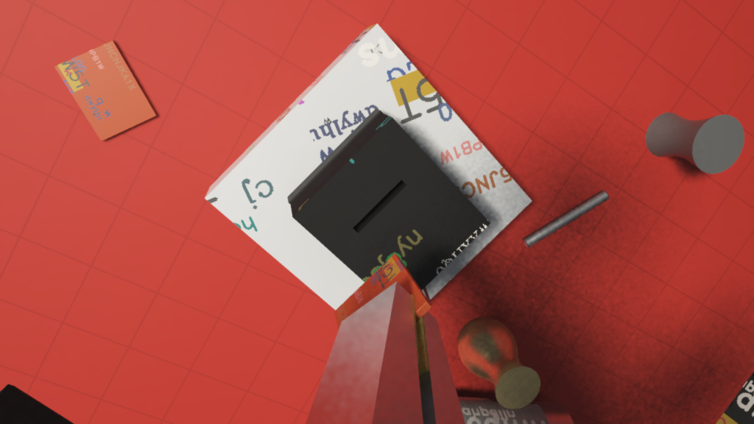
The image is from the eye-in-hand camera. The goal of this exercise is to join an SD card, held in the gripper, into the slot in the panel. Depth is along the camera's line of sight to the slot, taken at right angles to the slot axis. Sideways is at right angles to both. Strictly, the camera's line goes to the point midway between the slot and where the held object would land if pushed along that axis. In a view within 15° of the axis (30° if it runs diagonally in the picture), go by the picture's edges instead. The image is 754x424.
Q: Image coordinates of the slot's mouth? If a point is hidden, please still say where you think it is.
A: [379, 206]
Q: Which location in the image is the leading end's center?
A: [366, 284]
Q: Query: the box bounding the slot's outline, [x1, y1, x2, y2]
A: [352, 179, 406, 233]
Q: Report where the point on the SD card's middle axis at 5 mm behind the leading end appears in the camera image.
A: [369, 292]
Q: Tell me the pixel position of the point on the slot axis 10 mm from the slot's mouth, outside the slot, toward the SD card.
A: [385, 214]
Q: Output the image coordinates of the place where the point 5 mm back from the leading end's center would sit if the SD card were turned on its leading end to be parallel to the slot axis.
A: [369, 292]
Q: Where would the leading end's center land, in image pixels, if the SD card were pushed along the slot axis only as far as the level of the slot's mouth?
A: [345, 236]
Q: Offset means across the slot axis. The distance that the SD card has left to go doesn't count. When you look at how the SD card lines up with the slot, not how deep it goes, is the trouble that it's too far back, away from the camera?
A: Yes
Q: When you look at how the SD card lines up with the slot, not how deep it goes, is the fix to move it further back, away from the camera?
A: No
